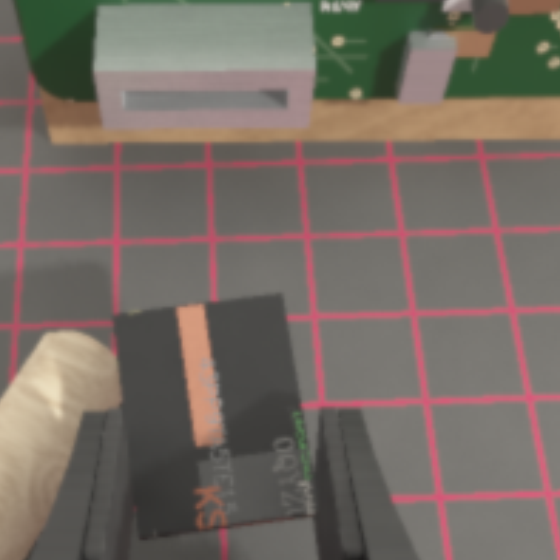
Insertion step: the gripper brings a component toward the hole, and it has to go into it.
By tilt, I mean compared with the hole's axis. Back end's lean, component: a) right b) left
a
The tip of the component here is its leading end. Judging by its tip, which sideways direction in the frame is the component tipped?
Left
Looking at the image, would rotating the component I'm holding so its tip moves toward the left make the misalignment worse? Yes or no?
Yes
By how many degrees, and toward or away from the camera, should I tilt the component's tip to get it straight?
8.0 degrees, away from the camera.
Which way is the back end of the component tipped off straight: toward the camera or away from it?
The back end is tipped away from the camera.
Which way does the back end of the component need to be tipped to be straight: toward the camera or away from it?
The back end needs to be tipped toward the camera.
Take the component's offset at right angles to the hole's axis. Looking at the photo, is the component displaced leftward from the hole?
Yes
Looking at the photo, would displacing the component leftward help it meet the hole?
No
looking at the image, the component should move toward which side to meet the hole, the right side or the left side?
the right side
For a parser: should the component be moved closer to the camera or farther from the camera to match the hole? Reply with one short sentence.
It should be moved closer to the camera.
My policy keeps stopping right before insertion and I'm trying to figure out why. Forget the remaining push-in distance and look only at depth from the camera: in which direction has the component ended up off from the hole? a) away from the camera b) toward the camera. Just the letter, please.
a
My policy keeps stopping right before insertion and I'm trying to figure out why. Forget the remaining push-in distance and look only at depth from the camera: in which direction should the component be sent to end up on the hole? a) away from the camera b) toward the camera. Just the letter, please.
b
